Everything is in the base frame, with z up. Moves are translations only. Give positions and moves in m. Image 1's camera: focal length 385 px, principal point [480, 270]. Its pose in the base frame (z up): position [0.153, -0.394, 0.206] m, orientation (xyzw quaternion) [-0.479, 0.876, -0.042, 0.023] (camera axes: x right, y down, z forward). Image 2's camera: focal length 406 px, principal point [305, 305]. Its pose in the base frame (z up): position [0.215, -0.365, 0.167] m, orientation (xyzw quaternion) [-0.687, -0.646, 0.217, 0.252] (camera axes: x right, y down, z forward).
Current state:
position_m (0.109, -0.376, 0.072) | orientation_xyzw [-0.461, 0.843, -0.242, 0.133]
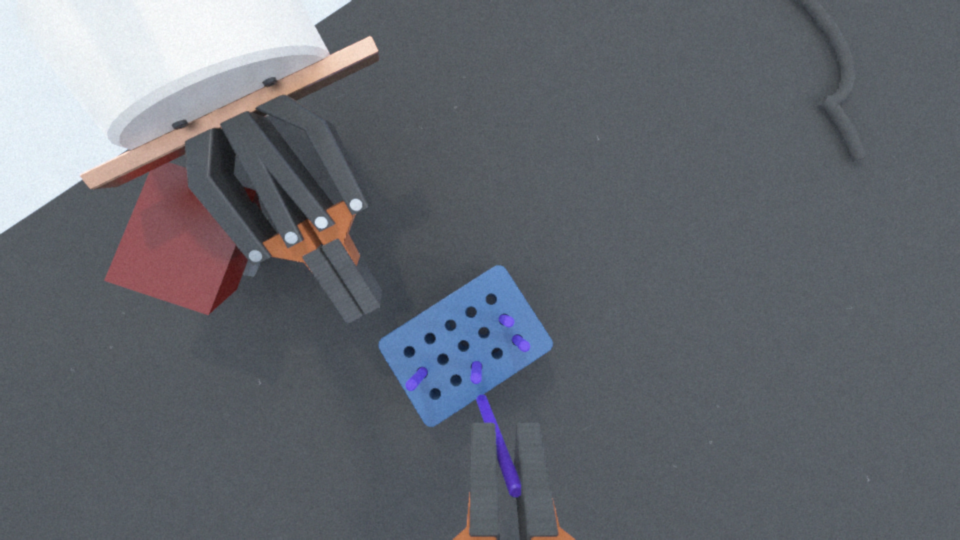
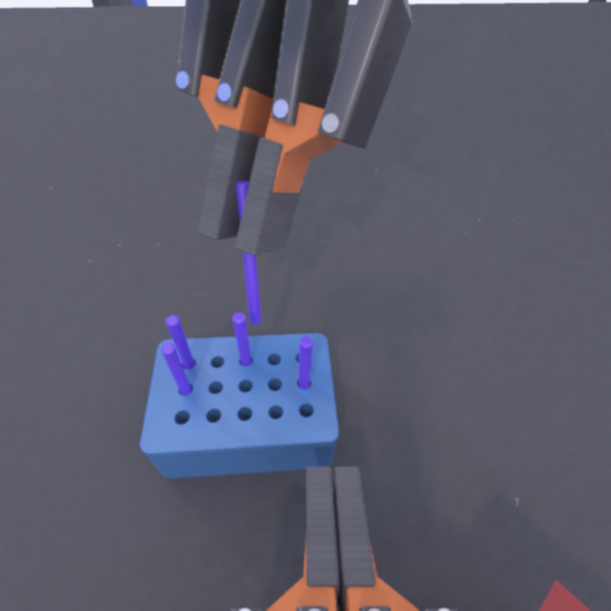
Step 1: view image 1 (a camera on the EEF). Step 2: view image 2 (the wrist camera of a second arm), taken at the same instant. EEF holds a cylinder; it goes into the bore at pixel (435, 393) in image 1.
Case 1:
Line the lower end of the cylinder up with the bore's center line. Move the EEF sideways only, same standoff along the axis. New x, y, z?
(0.120, -0.358, 0.072)
